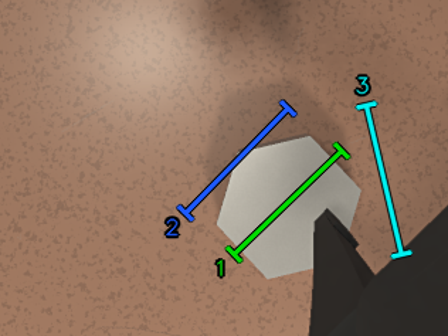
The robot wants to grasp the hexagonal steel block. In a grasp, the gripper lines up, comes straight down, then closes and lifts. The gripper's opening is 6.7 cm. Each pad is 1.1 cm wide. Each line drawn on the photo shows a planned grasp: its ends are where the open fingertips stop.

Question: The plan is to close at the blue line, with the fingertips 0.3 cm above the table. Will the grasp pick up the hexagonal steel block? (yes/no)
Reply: no
